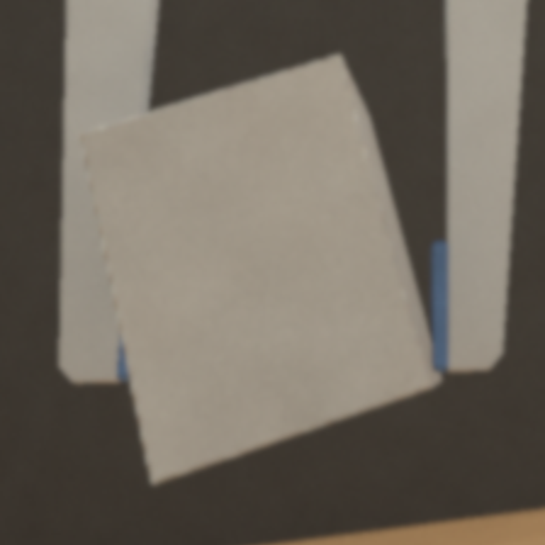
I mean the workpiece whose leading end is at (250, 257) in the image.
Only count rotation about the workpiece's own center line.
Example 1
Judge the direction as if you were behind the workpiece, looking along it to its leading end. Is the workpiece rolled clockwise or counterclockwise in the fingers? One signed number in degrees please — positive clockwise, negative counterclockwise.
17
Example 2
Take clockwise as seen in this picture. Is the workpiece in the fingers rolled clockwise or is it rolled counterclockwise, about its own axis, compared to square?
Counterclockwise
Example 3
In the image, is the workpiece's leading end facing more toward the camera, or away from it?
Toward
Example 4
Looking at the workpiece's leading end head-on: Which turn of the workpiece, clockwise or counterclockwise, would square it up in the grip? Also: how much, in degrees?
Clockwise, 17 degrees
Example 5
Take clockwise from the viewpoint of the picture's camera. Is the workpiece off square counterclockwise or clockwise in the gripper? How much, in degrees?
Counterclockwise, 17 degrees
